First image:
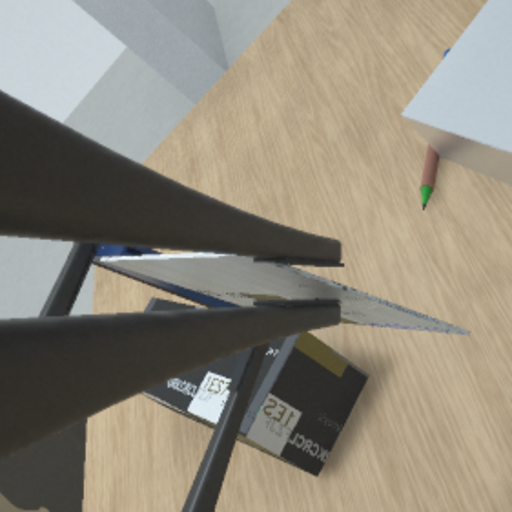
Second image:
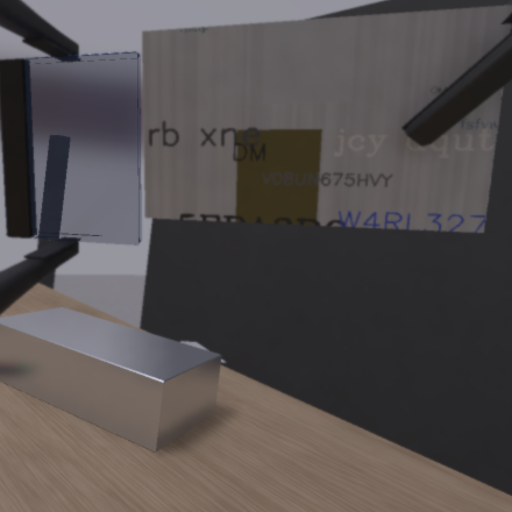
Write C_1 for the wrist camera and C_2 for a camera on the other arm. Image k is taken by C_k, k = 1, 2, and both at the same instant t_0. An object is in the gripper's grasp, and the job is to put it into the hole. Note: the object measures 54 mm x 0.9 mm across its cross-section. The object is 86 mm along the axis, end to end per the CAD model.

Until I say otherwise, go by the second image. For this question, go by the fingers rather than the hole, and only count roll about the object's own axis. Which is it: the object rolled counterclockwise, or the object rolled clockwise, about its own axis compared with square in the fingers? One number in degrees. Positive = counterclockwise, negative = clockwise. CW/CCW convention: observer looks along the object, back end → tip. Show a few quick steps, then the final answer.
Across its tip, its midline runs from (141, 36) to (145, 213)
Square in the fingers, that would run from (136, 38) to (149, 204)
So it's rolled about 16° clockwise
Answer: -16
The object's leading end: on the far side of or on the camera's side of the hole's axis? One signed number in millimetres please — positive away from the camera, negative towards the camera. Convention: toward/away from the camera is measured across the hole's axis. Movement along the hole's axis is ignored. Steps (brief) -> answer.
The second image: tip at (143, 128), hole at (139, 150)
The first image: tip at (193, 288), hole at (216, 283)
Let g be the gap along the axis, d the offset away from the second image's camera, and s the offset downward in the second image
s ≈ -6.7 mm
In the second image it looks 1.1 mm out along the axis: 0.98 g + 0.21 d = 1.1
In the first image it looks 1.6 mm across the axis (down is positive): -0.92 d + 0.38 s = 1.6
Solving: g = 2.1 mm, d = -4.5 mm
Answer: -4.5
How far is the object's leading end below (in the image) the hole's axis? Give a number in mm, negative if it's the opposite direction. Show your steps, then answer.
Tip at (143, 128), hole at (139, 150)
Gap along the axis ≈ 2.2 mm
Pushed straight in, it lands at (136, 128)
Its miss has a component of 22.7 px up in the image
Scale that way ≈ 3.38 px/mm
Offset = 22.7 / 3.38 = 6.7 mm
Answer: -6.7
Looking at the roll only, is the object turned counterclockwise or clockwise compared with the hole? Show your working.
Across its tip, its midline runs from (141, 36) to (145, 213)
Matched to the hole, that would run from (143, 36) to (144, 214)
So it's rolled about 3° counterclockwise
Answer: counterclockwise
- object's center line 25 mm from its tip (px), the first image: (232, 290)
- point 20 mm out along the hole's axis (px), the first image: (247, 284)
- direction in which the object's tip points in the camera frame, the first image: [-0.54, -0.10, 0.83]
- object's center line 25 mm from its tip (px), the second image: (232, 127)
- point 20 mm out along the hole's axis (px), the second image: (207, 151)
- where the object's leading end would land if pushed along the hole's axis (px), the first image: (190, 288)
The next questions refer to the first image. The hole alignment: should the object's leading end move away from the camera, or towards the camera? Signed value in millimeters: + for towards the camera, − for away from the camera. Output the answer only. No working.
-7.9
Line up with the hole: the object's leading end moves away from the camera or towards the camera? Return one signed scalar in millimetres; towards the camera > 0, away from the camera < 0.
-7.9
